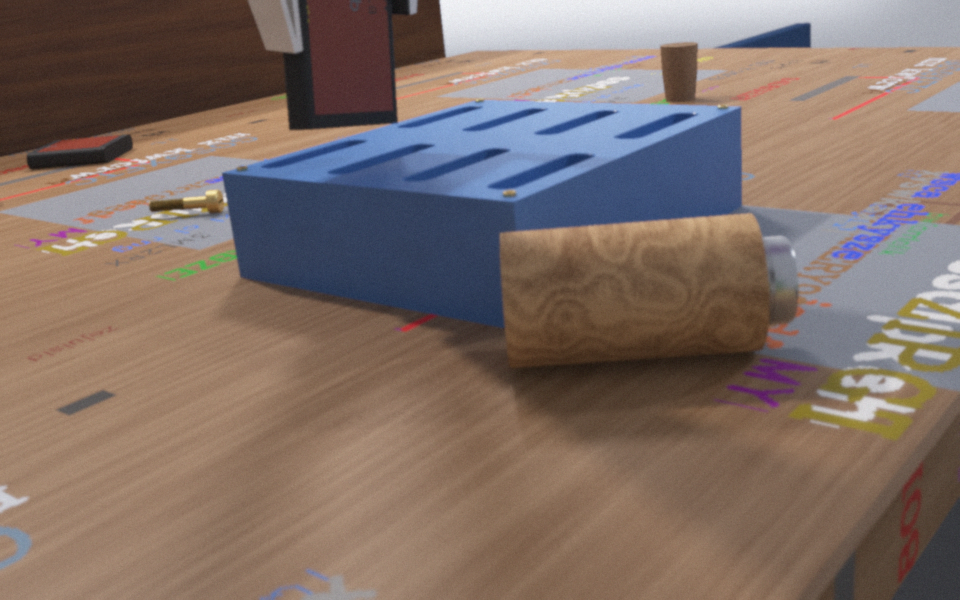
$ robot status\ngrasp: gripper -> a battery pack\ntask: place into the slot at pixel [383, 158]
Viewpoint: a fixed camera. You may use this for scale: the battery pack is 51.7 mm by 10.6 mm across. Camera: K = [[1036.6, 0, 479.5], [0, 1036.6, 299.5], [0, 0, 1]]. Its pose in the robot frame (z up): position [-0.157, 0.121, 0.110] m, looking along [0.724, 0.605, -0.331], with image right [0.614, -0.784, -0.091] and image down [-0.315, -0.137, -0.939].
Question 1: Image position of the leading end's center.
x=345, y=126

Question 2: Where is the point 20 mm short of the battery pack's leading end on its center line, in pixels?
x=342, y=70

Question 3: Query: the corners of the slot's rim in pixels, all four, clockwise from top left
x=322, y=172, x=417, y=143, x=439, y=144, x=344, y=174

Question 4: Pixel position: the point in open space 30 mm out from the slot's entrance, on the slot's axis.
x=373, y=77

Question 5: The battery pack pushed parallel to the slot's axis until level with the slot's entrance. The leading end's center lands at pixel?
x=351, y=164

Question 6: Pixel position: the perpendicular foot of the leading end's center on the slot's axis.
x=378, y=120

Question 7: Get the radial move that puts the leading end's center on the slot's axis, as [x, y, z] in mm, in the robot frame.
[12.4, -4.7, 0.0]

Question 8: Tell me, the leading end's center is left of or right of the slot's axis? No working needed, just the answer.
left

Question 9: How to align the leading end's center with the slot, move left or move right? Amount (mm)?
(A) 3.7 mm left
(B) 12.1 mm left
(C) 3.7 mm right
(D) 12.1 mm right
D

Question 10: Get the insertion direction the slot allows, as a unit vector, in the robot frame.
[0.00, 0.00, -1.00]

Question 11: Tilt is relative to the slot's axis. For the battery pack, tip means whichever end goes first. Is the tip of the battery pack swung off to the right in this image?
No.

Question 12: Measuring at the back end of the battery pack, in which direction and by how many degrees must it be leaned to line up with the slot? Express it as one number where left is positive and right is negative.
+4°

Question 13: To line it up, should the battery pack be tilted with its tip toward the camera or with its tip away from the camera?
Tilt it 8° with its tip away from the camera.

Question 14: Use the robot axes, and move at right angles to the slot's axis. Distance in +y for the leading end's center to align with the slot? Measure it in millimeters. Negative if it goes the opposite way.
-4.7

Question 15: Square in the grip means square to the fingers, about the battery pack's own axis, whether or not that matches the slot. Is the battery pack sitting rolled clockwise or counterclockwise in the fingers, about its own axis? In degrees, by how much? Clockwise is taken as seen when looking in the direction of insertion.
1 degree counterclockwise

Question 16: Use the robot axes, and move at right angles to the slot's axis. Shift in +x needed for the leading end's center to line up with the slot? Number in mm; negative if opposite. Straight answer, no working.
12.4

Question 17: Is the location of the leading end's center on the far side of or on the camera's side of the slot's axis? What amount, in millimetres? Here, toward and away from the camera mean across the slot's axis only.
5.4 mm to the camera's side

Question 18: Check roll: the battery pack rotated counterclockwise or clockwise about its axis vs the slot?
counterclockwise

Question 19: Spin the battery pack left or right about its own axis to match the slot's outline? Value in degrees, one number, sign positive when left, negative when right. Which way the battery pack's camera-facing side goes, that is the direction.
3
